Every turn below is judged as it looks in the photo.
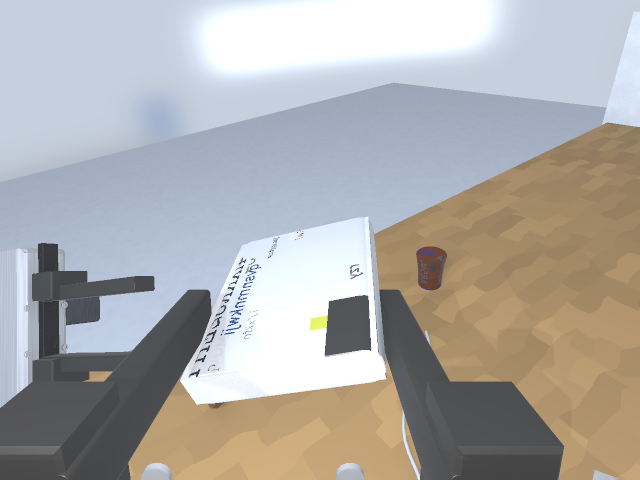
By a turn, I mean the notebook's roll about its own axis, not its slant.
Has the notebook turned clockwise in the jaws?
no
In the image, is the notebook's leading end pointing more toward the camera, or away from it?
away
